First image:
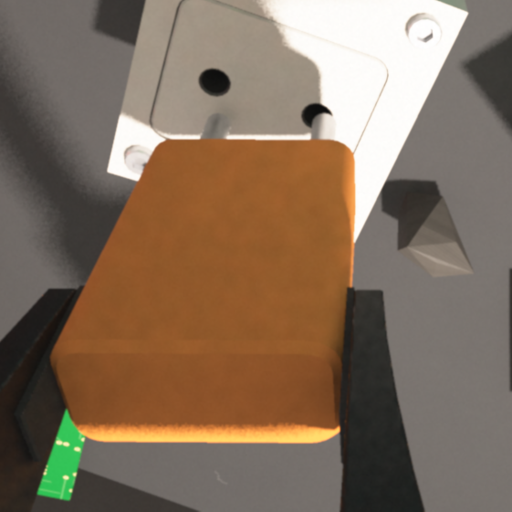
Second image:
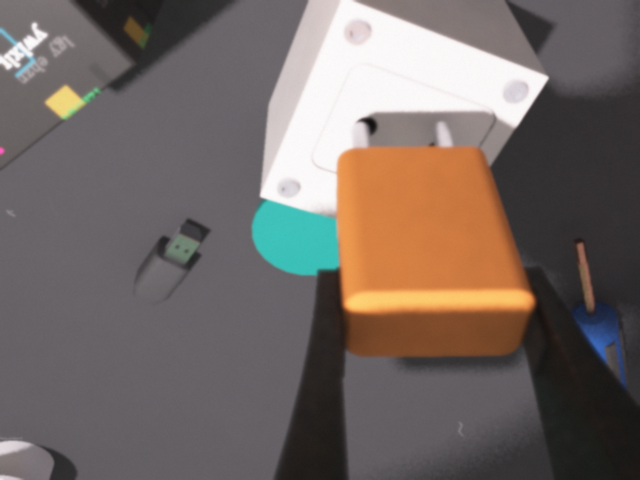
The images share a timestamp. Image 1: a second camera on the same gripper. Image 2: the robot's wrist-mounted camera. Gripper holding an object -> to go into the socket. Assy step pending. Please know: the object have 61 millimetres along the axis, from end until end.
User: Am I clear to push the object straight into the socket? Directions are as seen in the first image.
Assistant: Not yet. Twist the object 21 degrees clockwise, as seen from its back end. Shift the object 1.9 mm left and 3.4 mm towards the camera. Then push it straight in.
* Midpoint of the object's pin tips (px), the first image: (272,122)
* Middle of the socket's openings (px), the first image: (266,99)
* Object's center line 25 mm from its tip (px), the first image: (250,204)
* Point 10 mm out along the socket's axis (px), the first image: (258,129)
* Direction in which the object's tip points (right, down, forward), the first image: [0.01, -0.54, 0.84]
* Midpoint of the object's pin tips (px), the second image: (400,128)
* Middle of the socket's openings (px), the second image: (402,139)
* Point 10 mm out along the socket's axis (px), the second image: (406,162)
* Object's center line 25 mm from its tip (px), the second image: (412,195)
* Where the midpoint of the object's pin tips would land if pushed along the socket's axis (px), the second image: (399,125)
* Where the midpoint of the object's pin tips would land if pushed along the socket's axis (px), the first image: (273,117)
